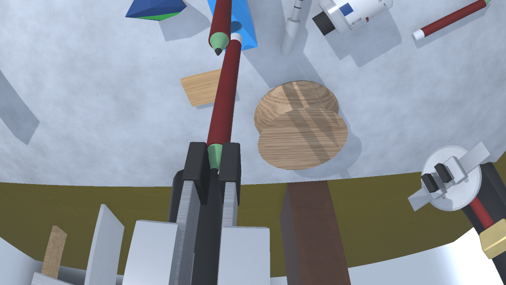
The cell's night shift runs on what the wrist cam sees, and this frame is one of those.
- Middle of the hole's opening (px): [235, 27]
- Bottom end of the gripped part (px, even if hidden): [235, 38]
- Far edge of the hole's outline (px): [235, 34]
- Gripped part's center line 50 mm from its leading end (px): [229, 75]
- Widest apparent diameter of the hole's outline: 15 px
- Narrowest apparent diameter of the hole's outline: 13 px
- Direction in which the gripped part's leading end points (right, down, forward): [0.02, -0.74, 0.67]
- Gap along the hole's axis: 9.1 mm
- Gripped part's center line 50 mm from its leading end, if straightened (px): [236, 75]
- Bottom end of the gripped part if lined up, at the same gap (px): [235, 32]
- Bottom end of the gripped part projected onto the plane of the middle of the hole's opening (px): [235, 33]
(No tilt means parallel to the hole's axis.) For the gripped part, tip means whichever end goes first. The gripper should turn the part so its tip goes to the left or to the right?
So the tip goes to the left.
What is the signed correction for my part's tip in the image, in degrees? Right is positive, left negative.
-5°
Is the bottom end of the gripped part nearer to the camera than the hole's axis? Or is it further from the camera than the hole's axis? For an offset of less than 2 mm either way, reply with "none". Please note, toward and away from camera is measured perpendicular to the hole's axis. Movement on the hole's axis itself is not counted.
Further
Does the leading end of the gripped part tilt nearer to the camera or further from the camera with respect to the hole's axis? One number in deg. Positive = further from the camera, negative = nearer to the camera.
0
